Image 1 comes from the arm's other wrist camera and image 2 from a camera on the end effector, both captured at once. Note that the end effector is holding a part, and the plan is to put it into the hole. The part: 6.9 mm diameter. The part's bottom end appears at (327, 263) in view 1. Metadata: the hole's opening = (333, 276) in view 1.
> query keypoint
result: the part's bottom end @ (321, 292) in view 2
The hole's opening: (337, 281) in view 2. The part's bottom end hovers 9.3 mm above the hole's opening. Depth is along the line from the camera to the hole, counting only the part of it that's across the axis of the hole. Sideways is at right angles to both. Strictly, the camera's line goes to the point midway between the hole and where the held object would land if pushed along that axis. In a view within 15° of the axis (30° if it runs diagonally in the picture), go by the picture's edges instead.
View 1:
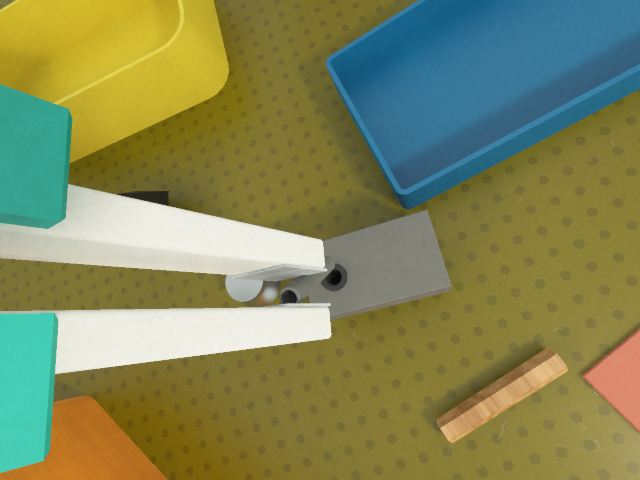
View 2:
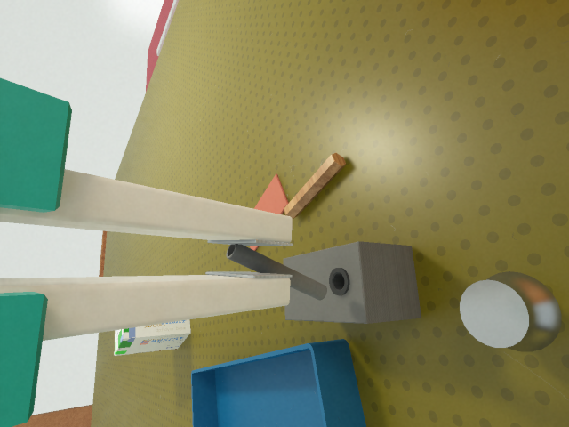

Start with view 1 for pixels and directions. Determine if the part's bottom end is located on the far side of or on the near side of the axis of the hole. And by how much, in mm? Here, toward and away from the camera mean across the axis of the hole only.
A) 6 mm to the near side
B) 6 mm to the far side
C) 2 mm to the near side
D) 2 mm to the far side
D
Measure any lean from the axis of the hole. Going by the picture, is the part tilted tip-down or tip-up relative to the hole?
tip-up
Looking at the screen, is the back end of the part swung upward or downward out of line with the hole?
downward
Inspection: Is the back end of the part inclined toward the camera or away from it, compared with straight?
The back end is inclined 9° toward the camera.
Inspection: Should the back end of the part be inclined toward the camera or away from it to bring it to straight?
The back end should be inclined 9° away from the camera.
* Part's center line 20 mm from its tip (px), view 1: (313, 275)
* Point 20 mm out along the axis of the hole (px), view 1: (320, 271)
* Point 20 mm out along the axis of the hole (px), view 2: (302, 281)
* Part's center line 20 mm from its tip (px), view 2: (286, 276)
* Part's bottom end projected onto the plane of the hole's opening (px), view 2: (337, 292)
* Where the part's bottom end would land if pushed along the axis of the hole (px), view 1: (332, 266)
